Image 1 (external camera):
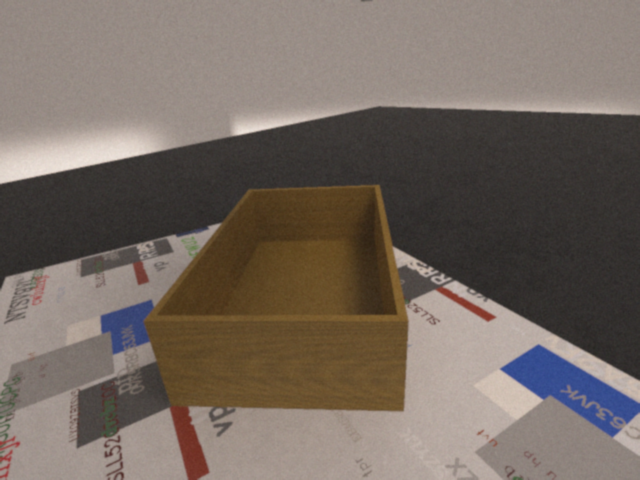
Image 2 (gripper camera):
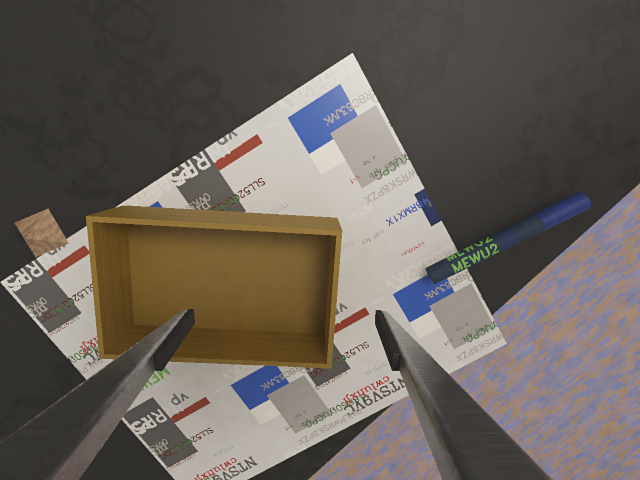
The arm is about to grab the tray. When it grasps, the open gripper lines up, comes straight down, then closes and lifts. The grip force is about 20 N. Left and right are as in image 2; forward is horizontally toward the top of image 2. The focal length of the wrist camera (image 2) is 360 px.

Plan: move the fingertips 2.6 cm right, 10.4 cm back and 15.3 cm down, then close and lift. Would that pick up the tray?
No

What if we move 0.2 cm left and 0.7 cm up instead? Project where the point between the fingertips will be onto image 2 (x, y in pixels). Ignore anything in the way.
(277, 325)

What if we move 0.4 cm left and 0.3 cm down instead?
(276, 312)

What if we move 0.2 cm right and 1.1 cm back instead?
(290, 340)

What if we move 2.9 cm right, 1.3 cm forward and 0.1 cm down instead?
(358, 285)
